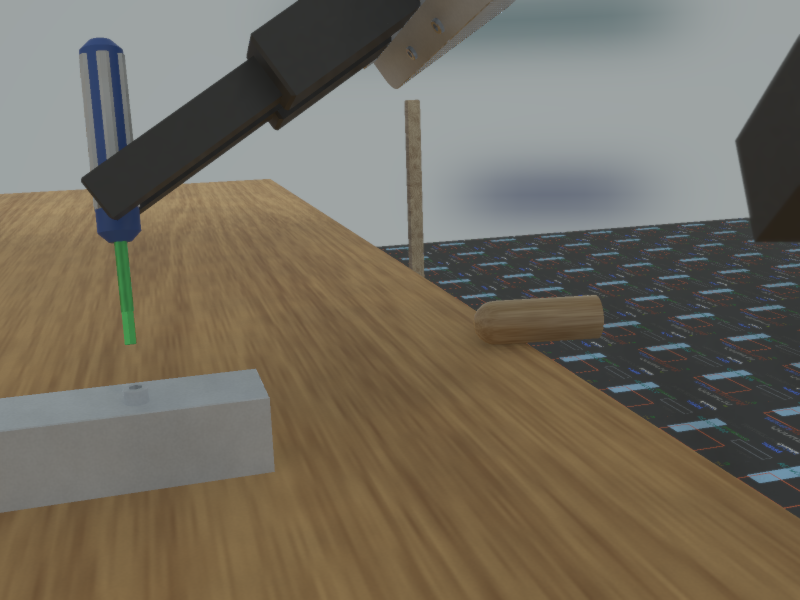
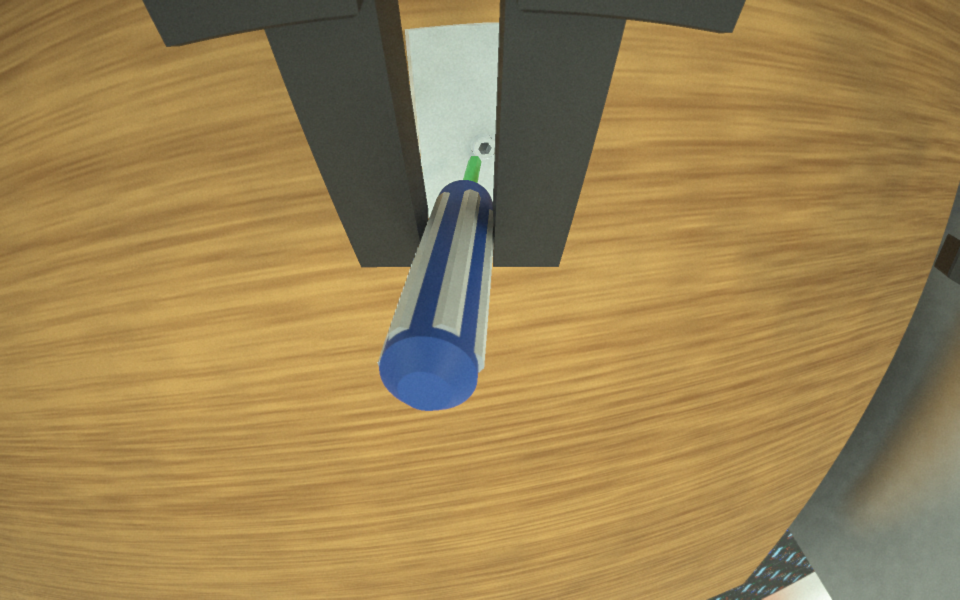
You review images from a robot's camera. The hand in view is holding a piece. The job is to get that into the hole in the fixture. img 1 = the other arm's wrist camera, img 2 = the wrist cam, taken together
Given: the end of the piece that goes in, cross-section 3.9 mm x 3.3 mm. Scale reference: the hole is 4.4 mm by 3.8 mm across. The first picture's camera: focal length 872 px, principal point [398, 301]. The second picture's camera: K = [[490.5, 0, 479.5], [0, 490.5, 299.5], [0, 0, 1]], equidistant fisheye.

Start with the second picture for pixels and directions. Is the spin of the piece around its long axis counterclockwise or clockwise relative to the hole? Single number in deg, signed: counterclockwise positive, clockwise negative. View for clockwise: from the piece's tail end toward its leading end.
-3
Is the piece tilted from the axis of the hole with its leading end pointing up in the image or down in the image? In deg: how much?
up, 1°
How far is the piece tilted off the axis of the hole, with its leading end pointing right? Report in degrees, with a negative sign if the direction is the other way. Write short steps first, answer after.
Leading end at [474, 161]
50 mm back along its center line: [457, 237]
If it were straight, that would be at [520, 232]
The difference has a component of 61.8 px left
At about 5.04 px/mm, that's 61.8 / 5.04 = 12.3 mm
Its tail end leans asin(12.3 / 50) = 14° that way, so its leading end points right
Answer: +14
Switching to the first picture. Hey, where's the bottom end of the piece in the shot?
[130, 344]
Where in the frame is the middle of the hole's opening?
[135, 387]
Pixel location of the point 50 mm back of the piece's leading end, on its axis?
[114, 180]
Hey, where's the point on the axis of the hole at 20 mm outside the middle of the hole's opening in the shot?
[128, 323]
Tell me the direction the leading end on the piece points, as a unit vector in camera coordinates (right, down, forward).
[0.10, 0.99, 0.00]
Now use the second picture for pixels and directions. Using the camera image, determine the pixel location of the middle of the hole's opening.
[484, 148]
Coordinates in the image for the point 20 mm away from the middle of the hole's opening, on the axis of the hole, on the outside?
[499, 166]
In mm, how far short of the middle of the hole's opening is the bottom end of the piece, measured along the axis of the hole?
11.9 mm
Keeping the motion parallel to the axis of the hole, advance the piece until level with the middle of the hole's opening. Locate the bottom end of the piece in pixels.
[467, 150]
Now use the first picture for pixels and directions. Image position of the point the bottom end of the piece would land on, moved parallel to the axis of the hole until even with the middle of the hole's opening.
[134, 381]
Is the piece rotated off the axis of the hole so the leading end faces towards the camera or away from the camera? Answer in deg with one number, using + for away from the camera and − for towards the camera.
-14
